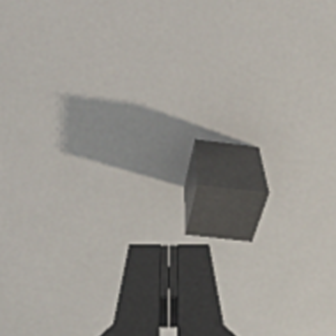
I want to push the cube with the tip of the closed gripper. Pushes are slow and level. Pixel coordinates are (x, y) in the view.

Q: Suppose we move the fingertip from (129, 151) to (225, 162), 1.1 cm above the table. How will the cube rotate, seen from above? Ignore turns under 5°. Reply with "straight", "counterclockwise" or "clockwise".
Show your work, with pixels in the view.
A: In the view, it goes mostly right.
The center of mass is at (223, 189).
The push's line passes above the center of mass.
Pushing right, above the center of mass, turns it clockwise.
Answer: clockwise
